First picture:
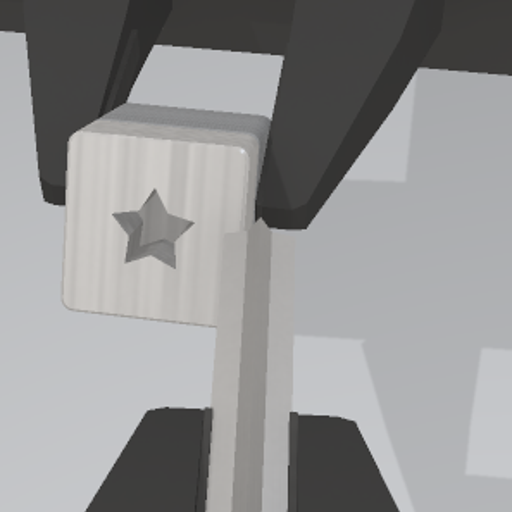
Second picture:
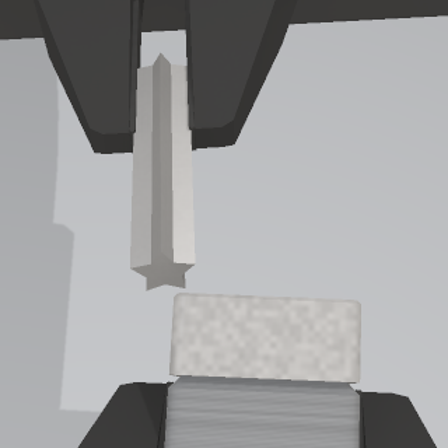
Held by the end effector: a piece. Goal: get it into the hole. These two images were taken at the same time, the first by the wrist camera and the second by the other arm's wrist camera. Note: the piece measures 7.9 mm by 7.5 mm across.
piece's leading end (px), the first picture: x=259, y=243
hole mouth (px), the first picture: x=152, y=231
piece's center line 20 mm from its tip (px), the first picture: x=252, y=389
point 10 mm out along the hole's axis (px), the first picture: x=133, y=253
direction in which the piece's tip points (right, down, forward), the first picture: [0.05, -0.68, 0.74]
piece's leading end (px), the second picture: x=163, y=272
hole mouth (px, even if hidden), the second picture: x=267, y=304
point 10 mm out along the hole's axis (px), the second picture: x=270, y=223
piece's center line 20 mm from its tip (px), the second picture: x=163, y=157
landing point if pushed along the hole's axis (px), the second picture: x=161, y=299
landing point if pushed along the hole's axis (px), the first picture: x=262, y=236
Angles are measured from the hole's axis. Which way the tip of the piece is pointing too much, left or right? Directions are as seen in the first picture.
It points too much to the left.
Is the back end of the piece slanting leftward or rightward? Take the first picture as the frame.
It slants rightward.
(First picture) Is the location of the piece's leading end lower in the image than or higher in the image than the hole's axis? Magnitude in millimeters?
0.1 mm lower
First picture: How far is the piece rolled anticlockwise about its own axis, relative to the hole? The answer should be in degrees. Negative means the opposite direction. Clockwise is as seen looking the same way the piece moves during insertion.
0
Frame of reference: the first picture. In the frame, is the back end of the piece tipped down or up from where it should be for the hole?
down
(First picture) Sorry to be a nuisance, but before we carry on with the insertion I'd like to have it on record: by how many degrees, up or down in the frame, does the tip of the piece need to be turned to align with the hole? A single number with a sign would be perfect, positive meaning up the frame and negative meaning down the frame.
-32°
